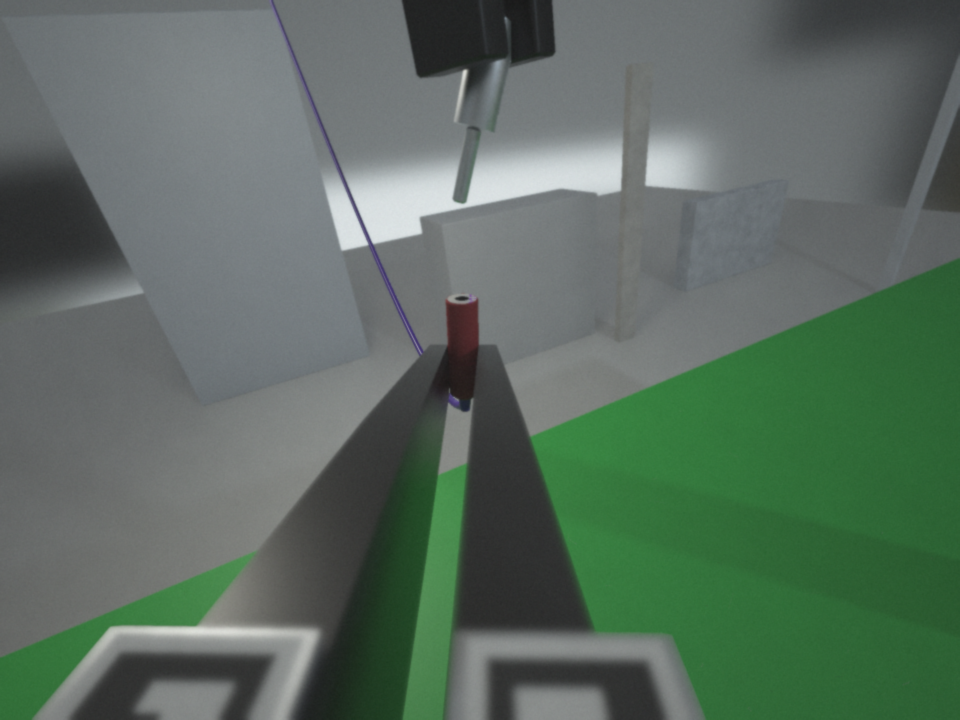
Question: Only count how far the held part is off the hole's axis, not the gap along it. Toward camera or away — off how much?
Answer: 1.5 mm toward the camera.
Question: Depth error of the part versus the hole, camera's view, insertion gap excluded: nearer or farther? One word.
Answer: nearer
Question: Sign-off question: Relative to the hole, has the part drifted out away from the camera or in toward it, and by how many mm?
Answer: In toward the camera, 1.5 mm
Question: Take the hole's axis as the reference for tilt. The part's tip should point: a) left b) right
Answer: b
